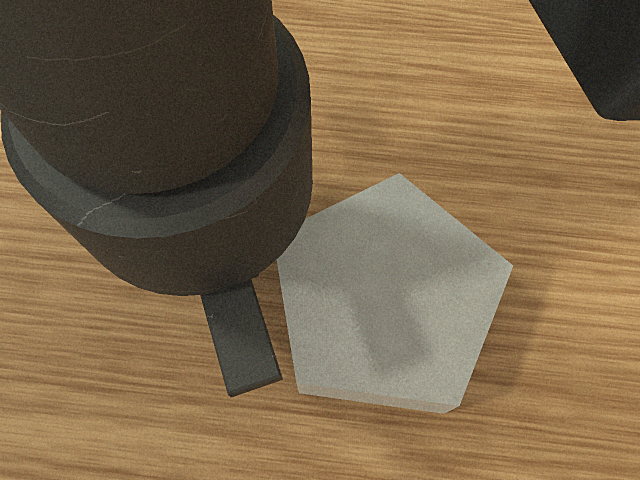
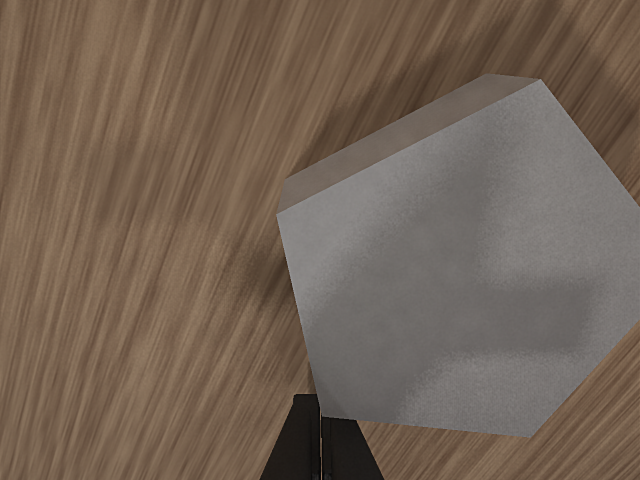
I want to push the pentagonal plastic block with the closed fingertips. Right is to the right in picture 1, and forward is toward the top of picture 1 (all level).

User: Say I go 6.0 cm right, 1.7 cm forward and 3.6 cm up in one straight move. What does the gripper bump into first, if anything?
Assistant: The pentagonal plastic block
